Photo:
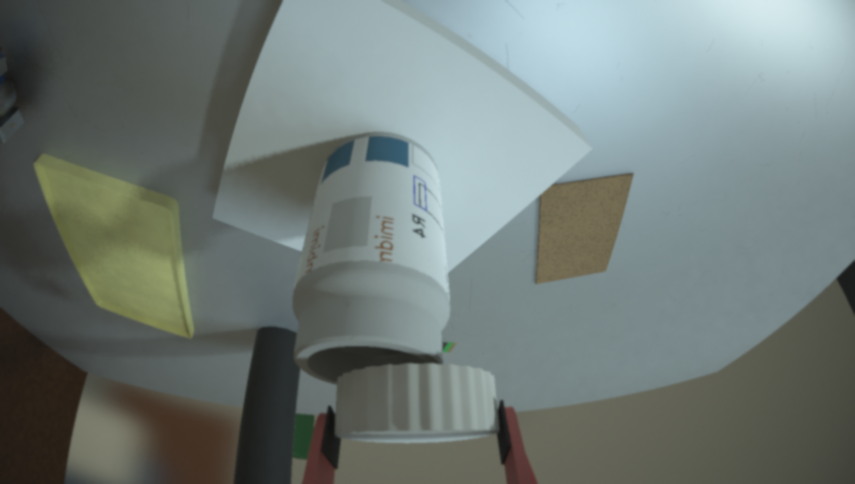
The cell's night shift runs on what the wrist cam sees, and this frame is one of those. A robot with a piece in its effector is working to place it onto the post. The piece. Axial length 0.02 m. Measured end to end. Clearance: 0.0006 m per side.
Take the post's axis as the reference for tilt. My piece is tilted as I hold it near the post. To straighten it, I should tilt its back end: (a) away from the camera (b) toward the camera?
b
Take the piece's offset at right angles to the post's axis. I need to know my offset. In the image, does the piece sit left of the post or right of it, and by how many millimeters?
Right of it, 17 mm
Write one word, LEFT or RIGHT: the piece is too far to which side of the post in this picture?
RIGHT
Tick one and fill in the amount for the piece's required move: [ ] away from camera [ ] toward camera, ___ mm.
Toward camera, 10 mm
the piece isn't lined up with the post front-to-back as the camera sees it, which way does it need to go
forward, toward the camera
